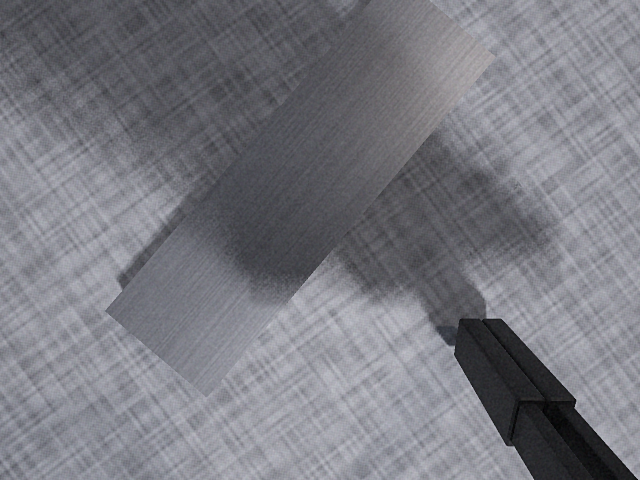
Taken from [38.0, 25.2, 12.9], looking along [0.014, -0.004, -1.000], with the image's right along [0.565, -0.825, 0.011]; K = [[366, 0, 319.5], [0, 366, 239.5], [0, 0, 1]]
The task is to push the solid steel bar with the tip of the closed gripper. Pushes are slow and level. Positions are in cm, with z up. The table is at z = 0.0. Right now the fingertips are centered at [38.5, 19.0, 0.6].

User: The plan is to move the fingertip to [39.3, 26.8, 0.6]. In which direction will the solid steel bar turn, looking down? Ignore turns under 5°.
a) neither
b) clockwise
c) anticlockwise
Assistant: a

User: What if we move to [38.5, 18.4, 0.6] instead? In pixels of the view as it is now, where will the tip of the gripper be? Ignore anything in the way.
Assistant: [491, 347]
